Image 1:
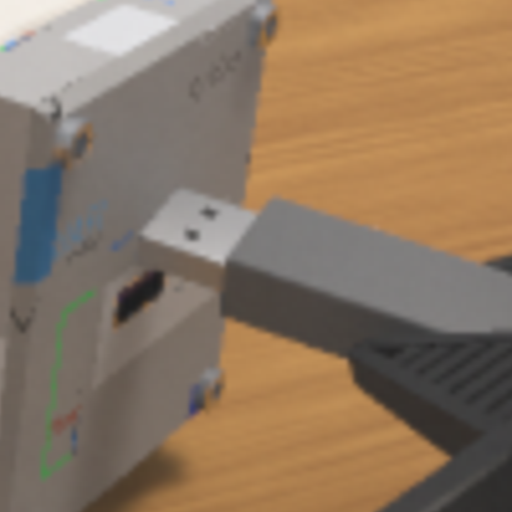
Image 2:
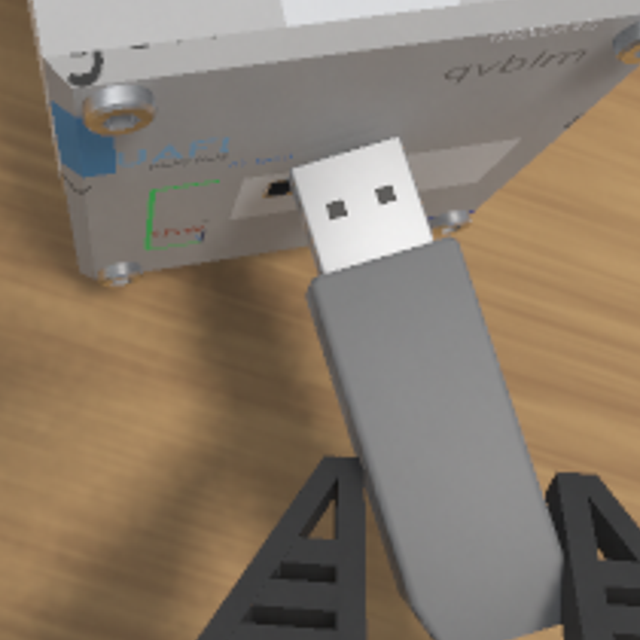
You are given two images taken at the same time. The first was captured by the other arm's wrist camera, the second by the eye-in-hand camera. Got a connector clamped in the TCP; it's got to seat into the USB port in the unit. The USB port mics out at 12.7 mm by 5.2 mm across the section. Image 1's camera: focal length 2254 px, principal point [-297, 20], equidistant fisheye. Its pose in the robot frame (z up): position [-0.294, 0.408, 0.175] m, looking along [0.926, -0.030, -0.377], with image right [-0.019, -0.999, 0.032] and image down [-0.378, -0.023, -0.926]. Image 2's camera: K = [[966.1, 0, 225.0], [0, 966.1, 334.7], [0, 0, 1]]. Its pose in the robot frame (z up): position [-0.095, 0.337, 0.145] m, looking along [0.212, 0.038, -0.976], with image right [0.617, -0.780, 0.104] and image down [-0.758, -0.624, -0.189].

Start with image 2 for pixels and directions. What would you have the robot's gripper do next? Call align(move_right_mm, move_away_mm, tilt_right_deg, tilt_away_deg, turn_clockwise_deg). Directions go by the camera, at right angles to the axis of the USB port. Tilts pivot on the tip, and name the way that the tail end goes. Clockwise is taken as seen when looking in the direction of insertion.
align(-2.9, 9.5, -5, -4, 8)
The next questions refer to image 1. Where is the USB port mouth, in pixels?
[140, 293]
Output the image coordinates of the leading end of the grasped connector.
[156, 224]
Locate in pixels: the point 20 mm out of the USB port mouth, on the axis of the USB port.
[280, 345]
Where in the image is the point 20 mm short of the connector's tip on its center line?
[305, 274]
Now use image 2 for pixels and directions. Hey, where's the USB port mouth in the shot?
[320, 181]
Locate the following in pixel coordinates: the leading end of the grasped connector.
[342, 157]
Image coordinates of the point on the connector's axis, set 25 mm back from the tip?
[415, 382]
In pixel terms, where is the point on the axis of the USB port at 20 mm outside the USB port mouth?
[356, 348]
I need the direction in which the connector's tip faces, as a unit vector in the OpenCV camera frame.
[-0.29, -0.95, 0.11]
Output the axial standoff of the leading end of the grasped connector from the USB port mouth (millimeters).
0.9 mm
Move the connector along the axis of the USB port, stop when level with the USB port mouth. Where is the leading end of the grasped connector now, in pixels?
[340, 149]
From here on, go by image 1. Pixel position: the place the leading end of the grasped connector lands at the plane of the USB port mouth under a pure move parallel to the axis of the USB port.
[150, 222]
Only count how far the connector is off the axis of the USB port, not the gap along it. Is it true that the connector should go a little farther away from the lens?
Yes
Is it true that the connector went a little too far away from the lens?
No
